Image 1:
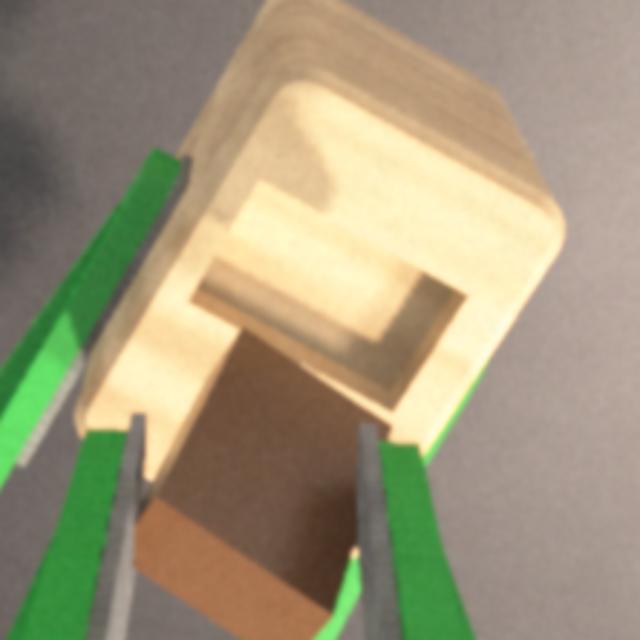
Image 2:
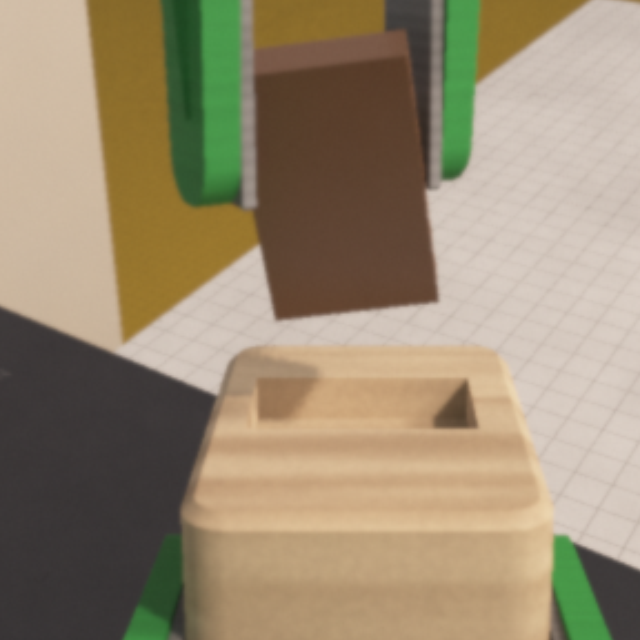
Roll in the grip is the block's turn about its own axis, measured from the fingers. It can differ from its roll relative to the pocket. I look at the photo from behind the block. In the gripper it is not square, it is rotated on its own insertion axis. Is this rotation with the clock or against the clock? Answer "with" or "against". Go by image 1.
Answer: with
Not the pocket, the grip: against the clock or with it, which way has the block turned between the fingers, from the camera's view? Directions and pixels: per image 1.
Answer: with
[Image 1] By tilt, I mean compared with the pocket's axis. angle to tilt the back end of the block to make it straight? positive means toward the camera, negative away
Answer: +7°
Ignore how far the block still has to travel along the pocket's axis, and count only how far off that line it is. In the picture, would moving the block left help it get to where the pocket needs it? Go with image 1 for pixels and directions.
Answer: No
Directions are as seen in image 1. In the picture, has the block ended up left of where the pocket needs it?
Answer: Yes
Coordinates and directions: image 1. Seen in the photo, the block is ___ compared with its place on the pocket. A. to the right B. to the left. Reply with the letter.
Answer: B
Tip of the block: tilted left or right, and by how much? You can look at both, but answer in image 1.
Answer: Right by 14°
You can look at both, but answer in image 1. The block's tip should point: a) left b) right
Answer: a
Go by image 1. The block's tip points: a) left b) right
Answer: b
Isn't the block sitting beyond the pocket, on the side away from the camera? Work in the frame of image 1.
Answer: Yes
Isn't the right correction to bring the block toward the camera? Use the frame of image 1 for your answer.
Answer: Yes
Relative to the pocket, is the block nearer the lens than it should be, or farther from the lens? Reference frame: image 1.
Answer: Farther
